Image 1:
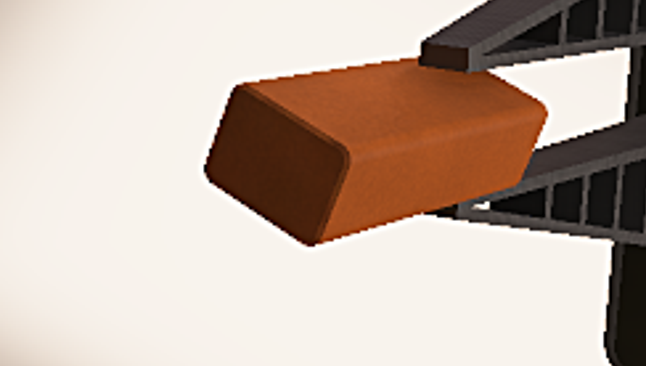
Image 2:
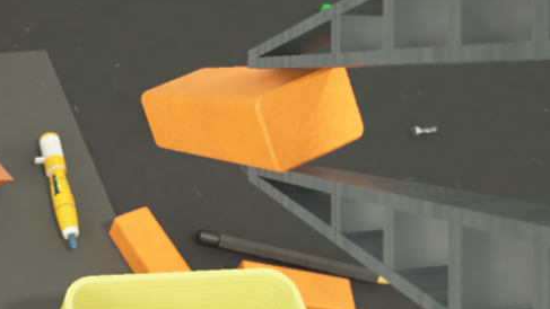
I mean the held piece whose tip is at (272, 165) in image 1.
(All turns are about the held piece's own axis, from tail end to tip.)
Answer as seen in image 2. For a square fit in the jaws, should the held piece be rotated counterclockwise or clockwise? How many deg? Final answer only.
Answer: 20° clockwise
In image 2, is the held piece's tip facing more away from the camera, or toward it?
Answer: away
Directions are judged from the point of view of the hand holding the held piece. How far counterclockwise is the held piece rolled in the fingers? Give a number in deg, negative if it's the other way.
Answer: 20
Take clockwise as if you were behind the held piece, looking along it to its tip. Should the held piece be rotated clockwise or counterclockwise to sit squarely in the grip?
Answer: clockwise
